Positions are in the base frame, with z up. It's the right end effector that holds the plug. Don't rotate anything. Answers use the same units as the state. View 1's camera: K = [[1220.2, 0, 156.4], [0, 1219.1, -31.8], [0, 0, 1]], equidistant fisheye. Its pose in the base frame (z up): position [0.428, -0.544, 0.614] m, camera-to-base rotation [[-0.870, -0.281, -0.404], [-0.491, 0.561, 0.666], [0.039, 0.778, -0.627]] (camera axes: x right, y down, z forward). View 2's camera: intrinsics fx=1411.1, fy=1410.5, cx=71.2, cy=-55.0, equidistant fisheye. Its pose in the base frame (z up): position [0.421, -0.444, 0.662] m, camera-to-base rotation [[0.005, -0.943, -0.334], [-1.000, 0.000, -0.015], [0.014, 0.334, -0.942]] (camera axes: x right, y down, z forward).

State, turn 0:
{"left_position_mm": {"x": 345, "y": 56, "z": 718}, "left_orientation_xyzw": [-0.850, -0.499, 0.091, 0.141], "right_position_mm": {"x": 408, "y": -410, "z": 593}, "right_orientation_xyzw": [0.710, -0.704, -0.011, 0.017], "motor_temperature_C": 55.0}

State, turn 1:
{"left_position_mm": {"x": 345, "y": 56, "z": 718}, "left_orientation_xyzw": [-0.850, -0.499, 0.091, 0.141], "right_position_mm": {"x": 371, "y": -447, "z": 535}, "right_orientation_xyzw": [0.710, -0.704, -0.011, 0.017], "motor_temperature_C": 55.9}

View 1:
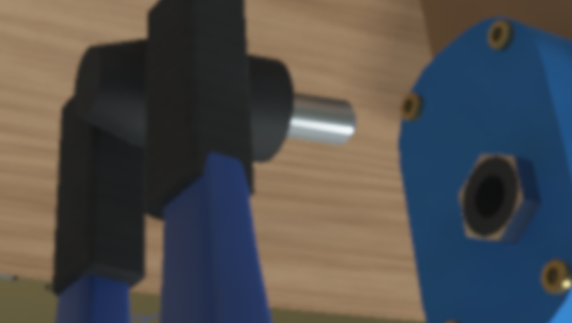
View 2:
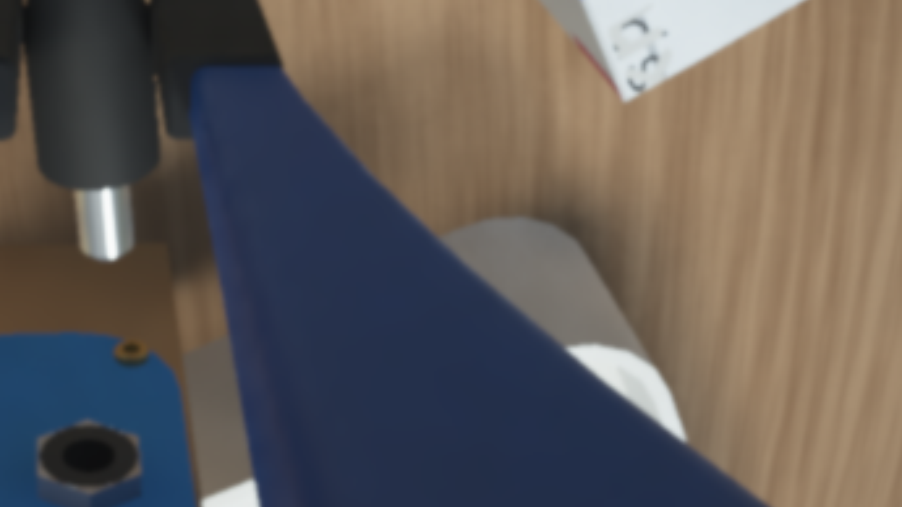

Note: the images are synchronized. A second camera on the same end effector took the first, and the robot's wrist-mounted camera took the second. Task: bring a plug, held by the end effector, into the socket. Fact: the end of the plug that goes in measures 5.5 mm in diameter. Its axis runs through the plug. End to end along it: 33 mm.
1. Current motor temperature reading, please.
55.9 C
